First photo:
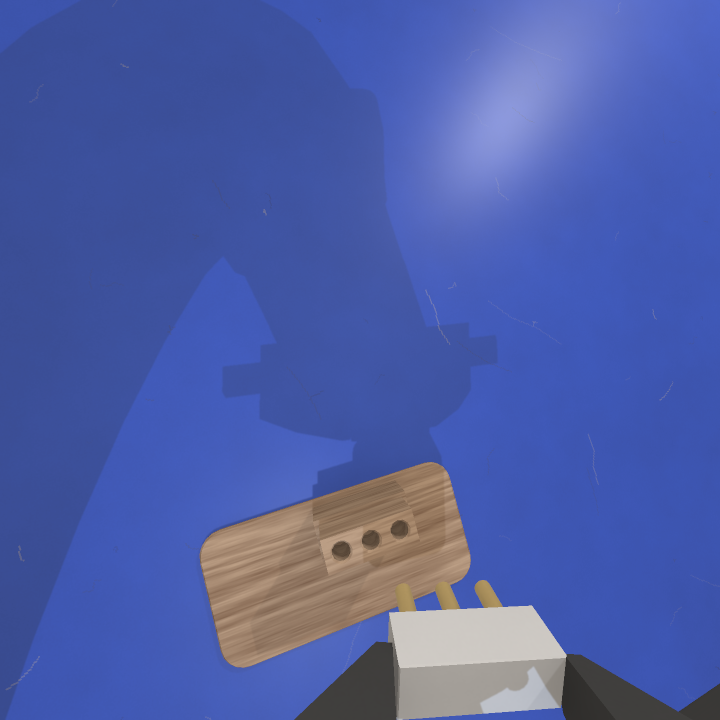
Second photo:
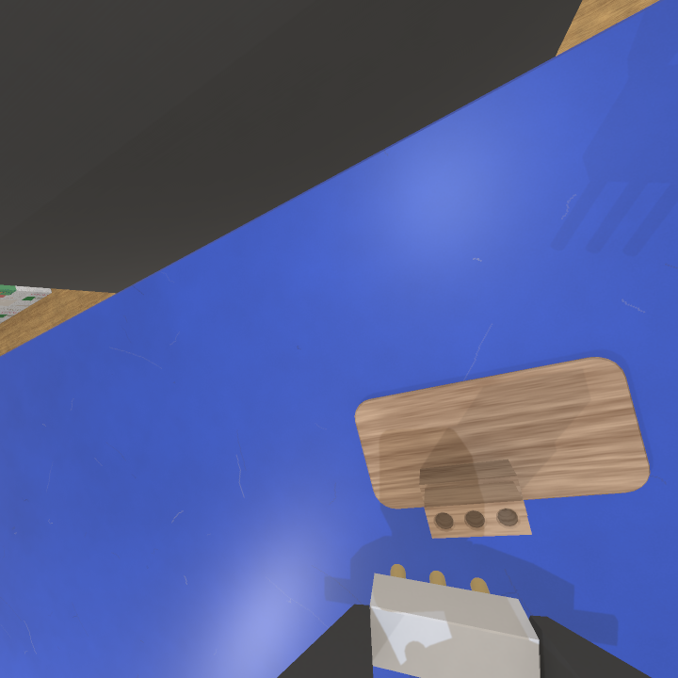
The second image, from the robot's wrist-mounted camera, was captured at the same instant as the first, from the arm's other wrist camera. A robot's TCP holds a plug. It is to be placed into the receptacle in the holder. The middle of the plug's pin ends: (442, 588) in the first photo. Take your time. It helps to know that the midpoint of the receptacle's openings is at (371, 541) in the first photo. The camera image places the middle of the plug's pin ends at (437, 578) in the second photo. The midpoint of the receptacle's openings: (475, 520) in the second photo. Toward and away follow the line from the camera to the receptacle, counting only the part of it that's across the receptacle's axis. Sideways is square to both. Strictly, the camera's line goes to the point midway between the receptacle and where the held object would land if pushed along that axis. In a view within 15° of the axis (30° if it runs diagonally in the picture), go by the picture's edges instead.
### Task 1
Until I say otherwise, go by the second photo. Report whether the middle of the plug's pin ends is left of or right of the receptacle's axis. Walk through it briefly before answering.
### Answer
Leading end at (437, 578), receptacle at (475, 520)
Gap along the axis ≈ 31.7 mm
Pushed straight in, it lands at (435, 513)
Its miss has a component of 39.6 px left
Scale that way ≈ 2.62 px/mm
Offset = 39.6 / 2.62 = 15.1 mm
So: Left

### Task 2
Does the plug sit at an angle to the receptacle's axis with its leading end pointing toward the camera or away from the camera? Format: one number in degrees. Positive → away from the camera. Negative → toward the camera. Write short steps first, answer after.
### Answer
Leading end at (437, 578)
20 mm back along its center line: (446, 633)
If it were straight, that would be at (439, 647)
The difference has a component of 14.0 px toward the camera
At about 3.89 px/mm, that's 14.0 / 3.89 = 3.6 mm
Its back end leans asin(3.6 / 20) = 10° that way, so its leading end points away from the camera
So: +10

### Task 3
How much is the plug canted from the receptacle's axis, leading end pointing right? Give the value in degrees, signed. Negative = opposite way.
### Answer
-6

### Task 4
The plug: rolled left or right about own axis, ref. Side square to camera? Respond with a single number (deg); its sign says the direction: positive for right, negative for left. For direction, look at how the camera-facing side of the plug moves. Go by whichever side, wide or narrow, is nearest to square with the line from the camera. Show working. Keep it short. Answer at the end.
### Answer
Across its leading end, its midline runs from (391, 570) to (486, 587)
Square to the camera, that would run from (391, 579) to (485, 578)
So it's rolled about 10° right
So: +10

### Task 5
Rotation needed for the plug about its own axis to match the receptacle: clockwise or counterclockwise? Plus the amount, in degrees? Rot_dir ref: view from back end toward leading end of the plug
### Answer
15 deg counterclockwise

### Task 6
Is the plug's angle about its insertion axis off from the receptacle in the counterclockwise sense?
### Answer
No.

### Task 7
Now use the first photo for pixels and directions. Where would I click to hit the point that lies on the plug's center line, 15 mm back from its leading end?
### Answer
(463, 639)

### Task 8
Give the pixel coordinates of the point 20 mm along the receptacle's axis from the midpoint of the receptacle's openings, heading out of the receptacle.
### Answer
(383, 571)

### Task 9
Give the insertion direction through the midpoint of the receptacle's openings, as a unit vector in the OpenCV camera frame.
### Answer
[-0.16, 0.08, 0.98]

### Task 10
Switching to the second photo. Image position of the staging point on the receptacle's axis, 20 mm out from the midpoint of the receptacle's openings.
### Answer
(484, 559)

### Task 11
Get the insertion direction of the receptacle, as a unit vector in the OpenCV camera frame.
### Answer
[0.29, -0.08, 0.95]

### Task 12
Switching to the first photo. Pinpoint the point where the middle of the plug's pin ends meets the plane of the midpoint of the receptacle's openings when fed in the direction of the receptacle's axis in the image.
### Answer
(409, 537)
